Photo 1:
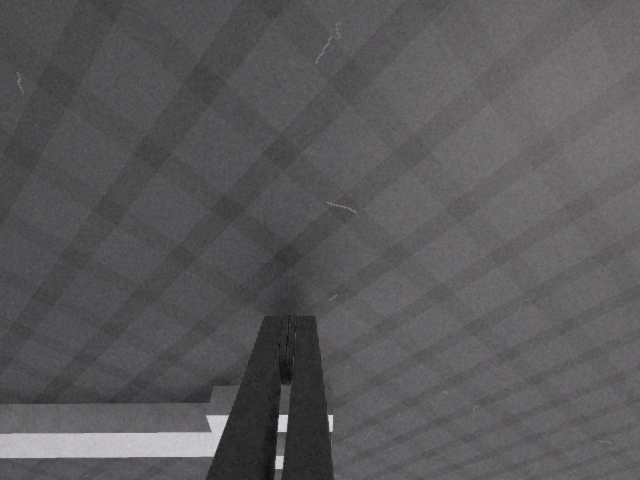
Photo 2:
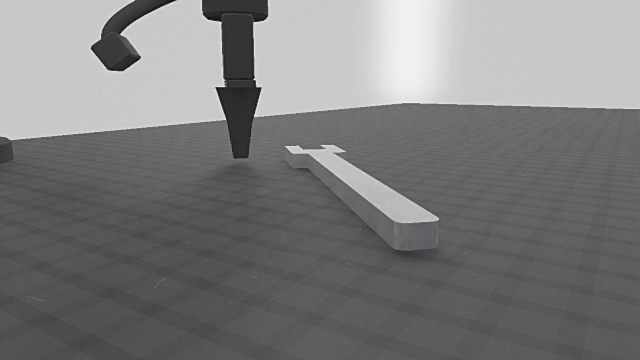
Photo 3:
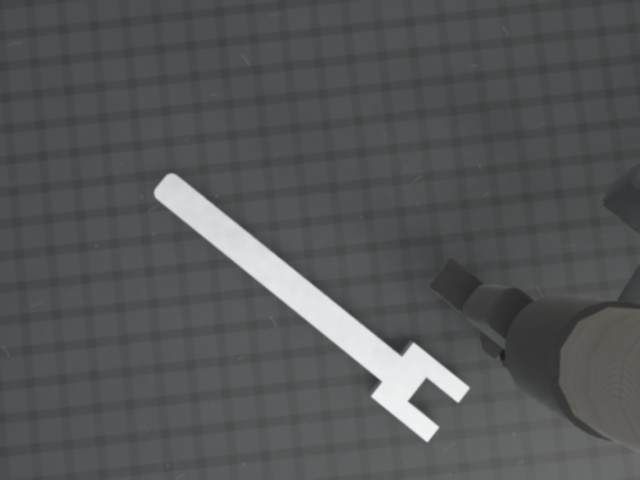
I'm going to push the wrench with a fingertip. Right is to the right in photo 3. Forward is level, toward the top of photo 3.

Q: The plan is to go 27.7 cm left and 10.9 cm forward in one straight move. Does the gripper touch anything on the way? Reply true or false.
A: true
